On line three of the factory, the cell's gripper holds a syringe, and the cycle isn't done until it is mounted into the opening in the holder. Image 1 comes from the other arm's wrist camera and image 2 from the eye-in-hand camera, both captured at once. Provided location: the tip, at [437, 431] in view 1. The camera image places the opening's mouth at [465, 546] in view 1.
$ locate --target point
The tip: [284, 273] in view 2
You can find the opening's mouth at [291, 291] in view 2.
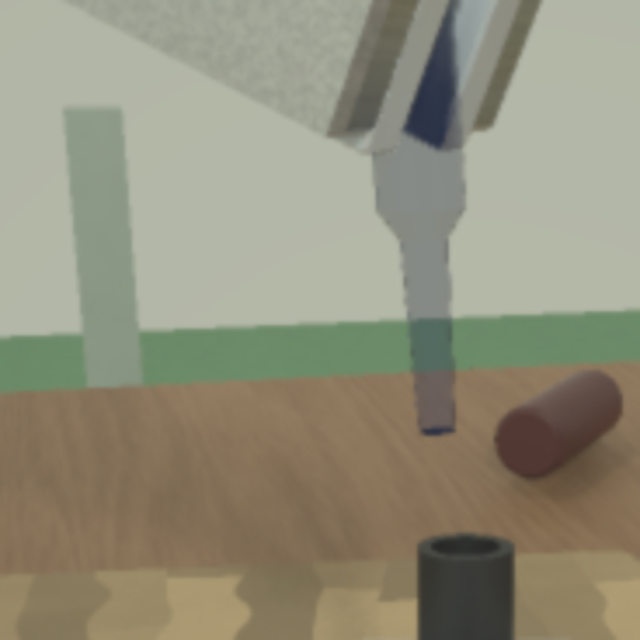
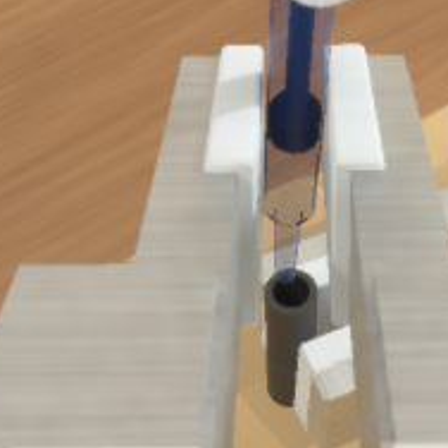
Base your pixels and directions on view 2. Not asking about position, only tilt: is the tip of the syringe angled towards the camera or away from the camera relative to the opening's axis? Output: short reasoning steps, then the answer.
Tip at [284, 273]
50 mm back along its center line: [296, 100]
If it were straight, that would be at [283, 87]
The difference has a component of 12.6 px towards the camera
At about 4.86 px/mm, that's 12.6 / 4.86 = 2.6 mm
Its tail end leans asin(2.6 / 50) = 3° that way, so its tip points away from the camera
So: Away
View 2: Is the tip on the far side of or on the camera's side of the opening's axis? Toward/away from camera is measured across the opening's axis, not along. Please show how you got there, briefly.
View 2: tip at [284, 273], opening at [291, 291]
View 1: tip at [437, 431], opening at [465, 546]
Let g be the gap along the axis, d the offset away from view 2's camera, and s the offset to the right in view 2
s ≈ -1.3 mm
In view 2 it looks 3.1 mm out along the axis: 0.54 g + 0.84 d = 3.1
In view 1 it looks 12.1 mm out along the axis: 0.96 g - 0.12 d - 0.25 s = 12.1
Solving: g = 11.8 mm, d = -3.9 mm
So: Camera's side
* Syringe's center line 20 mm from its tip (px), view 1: [423, 237]
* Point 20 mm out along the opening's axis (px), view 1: [465, 358]
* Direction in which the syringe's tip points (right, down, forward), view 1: [0.06, 0.94, 0.34]
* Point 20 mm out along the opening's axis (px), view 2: [291, 229]
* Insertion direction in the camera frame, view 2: [-0.01, 0.72, 0.69]
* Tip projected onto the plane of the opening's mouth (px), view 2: [284, 309]
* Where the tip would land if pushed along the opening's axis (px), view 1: [438, 539]
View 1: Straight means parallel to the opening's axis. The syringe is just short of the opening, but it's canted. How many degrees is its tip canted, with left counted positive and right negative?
-4°
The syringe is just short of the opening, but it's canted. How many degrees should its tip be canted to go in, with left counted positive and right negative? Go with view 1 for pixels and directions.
+4°
